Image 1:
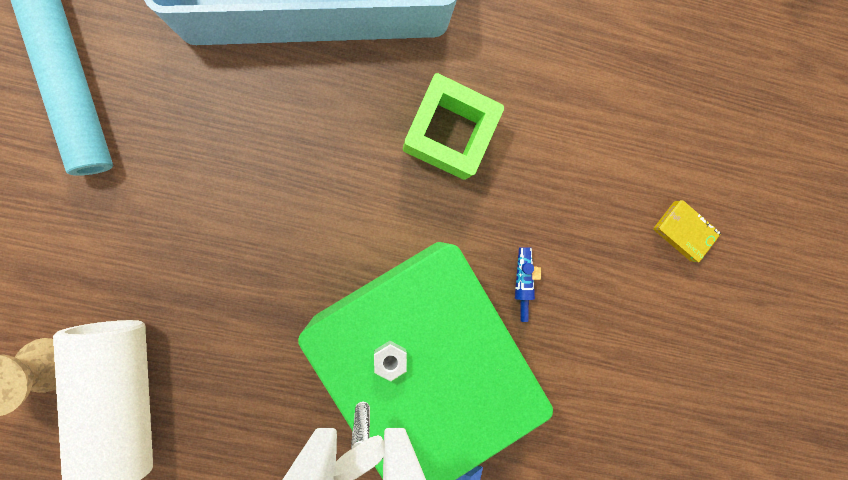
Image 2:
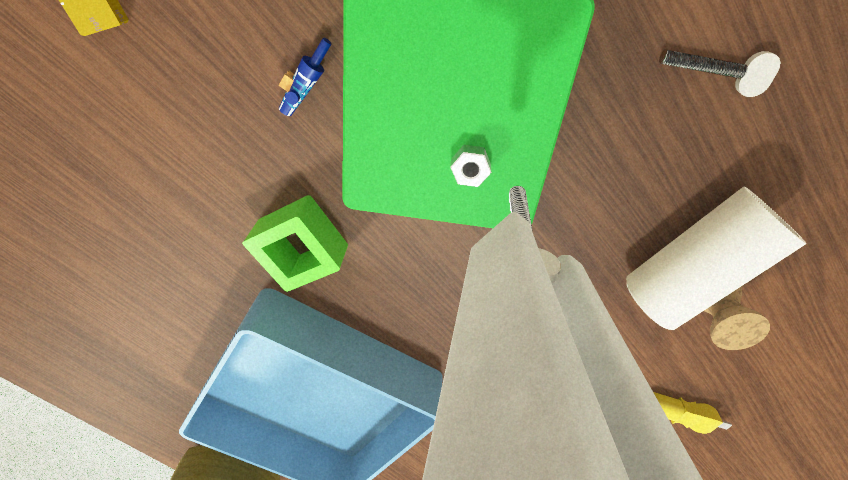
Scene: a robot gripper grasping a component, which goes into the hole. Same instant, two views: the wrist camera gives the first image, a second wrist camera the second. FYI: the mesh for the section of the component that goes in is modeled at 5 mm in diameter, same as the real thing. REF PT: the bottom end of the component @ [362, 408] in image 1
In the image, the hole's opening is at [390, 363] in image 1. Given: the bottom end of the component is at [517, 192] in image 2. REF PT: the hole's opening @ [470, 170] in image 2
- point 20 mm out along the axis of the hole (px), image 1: [391, 380]
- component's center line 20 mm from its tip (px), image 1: [360, 435]
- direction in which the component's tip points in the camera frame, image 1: [-0.11, -0.02, 0.99]
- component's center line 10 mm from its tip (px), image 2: [519, 210]
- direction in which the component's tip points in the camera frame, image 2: [0.09, -0.57, 0.82]
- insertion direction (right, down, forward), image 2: [0.08, -0.58, 0.81]
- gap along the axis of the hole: 17.2 mm
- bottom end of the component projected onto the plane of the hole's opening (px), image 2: [513, 166]
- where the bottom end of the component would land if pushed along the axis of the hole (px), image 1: [364, 390]

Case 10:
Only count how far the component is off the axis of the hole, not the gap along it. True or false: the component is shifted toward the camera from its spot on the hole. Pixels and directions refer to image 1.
False

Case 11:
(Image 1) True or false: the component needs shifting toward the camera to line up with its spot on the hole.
True

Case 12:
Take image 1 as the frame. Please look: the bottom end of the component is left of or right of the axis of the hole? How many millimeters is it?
left, 9.3 mm

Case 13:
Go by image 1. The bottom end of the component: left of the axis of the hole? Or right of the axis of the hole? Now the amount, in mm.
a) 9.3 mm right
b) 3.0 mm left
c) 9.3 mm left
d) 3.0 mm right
c

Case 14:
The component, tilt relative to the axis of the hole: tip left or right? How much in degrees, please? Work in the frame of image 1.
left, 1 degree

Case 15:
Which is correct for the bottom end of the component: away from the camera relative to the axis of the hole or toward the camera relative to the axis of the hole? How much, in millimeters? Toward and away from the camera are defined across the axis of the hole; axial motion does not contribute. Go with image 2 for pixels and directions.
toward, 0.1 mm
